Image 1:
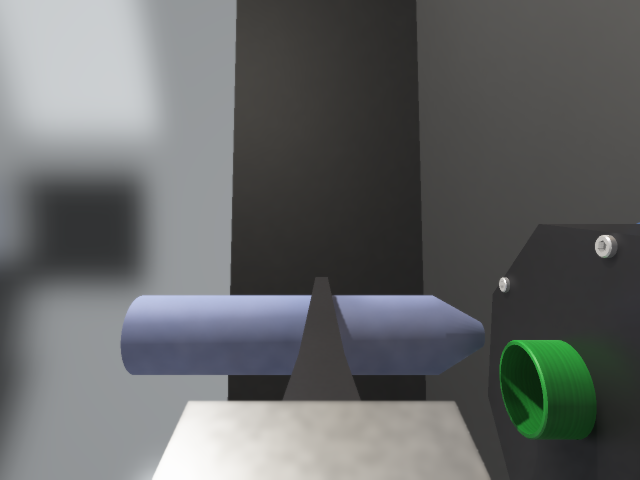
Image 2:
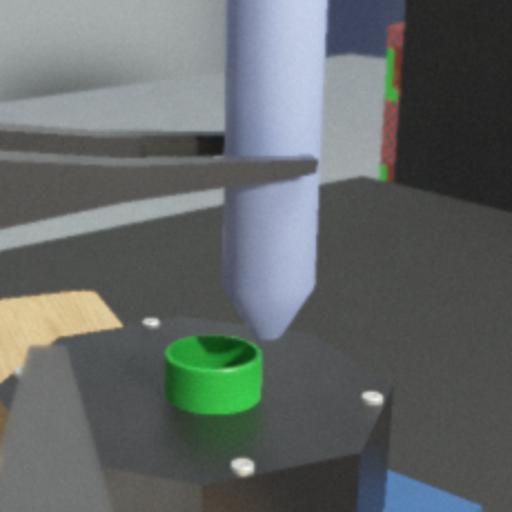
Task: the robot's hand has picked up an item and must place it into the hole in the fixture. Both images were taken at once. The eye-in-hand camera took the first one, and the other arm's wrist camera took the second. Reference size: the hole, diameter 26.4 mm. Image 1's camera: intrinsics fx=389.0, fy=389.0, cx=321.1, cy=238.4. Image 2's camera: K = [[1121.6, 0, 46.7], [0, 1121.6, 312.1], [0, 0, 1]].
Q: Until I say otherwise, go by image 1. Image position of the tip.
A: (479, 334)
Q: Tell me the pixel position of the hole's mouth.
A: (519, 387)
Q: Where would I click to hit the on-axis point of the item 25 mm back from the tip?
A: (406, 334)
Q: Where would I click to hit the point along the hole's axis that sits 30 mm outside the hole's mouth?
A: (425, 387)
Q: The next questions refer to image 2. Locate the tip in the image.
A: (266, 334)
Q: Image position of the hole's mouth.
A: (213, 351)
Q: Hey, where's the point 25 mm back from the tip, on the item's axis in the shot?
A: (269, 252)
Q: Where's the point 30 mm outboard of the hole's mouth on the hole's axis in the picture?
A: (214, 257)
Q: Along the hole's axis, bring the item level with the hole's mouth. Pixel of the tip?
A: (265, 362)
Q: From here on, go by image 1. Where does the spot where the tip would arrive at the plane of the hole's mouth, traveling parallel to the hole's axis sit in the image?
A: (506, 334)
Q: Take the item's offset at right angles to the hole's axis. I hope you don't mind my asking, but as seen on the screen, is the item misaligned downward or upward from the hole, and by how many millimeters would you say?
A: Upward, 16.7 mm
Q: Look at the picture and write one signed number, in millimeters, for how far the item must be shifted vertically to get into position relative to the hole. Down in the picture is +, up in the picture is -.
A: +16.7 mm
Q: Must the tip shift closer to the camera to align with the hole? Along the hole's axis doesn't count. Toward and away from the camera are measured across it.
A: yes
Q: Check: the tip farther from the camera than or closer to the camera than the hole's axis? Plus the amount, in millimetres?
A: 4.3 mm farther
